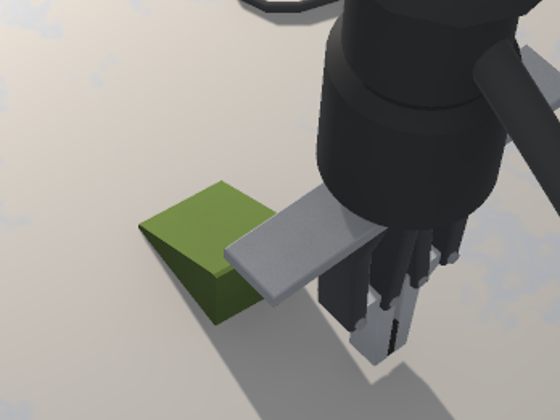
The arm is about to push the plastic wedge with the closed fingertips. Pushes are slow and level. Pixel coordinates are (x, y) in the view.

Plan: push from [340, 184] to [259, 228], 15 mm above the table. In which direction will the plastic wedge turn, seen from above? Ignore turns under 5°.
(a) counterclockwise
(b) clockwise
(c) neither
c
